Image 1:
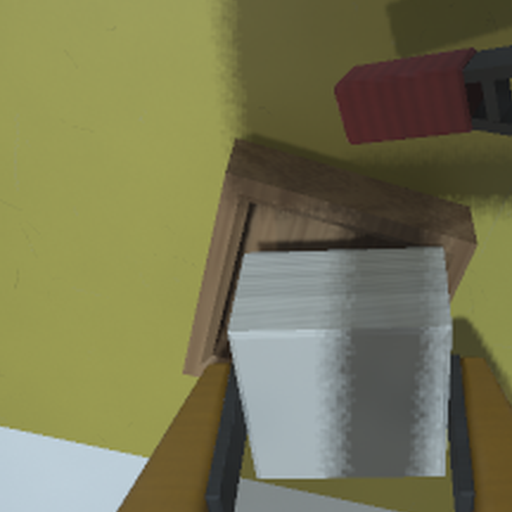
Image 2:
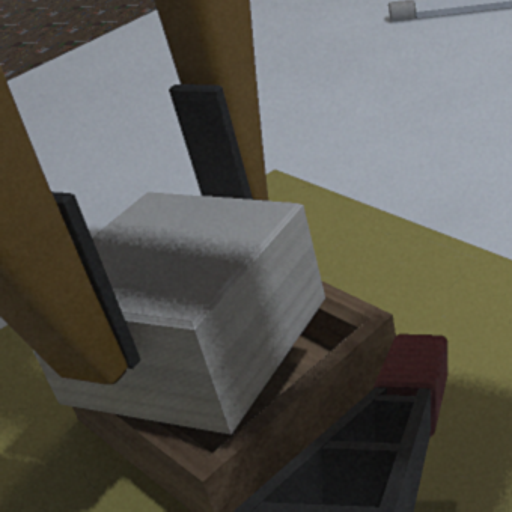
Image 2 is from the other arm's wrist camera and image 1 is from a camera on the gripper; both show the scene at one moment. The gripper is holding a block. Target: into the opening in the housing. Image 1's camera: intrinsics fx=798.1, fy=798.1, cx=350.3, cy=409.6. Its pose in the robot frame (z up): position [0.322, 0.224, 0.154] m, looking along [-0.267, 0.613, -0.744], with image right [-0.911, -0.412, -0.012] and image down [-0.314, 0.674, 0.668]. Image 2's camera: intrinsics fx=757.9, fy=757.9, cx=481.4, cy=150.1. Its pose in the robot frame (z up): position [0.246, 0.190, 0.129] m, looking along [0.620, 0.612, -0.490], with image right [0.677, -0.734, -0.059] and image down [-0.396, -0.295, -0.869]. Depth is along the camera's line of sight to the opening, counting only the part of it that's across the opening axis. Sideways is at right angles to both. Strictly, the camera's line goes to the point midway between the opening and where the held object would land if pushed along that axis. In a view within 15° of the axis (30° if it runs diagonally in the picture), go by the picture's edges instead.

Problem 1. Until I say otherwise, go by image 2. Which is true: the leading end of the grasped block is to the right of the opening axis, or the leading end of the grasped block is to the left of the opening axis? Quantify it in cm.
Left, 0.5 cm
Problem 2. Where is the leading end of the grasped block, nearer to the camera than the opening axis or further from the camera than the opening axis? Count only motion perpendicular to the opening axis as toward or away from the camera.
Nearer
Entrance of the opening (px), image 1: (320, 313)
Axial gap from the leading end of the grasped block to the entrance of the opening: 0.2 cm
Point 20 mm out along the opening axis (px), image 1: (315, 377)
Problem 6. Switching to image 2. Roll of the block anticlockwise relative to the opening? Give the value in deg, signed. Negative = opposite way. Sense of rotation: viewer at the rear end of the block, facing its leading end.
20
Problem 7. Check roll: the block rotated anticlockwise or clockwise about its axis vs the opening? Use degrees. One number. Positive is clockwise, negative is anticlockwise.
-20
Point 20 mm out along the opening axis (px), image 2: (204, 262)
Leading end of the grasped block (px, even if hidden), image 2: (202, 350)
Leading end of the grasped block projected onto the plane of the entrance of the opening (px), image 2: (205, 359)
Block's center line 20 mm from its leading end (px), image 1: (345, 394)
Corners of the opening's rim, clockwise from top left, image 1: (248, 206), (441, 260), (378, 401), (211, 361)
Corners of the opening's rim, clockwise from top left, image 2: (93, 361), (241, 262), (357, 320), (209, 445)
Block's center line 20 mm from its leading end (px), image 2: (174, 268)
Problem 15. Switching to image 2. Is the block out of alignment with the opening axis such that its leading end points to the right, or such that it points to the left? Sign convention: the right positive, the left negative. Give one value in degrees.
1
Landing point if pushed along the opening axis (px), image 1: (348, 319)
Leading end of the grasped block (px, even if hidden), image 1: (348, 325)
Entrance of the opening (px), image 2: (227, 340)
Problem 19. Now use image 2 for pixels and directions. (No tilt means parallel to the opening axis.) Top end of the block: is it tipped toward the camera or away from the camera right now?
away
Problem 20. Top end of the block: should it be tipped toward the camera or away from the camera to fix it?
toward
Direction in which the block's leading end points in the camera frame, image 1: [0.02, -0.70, 0.72]
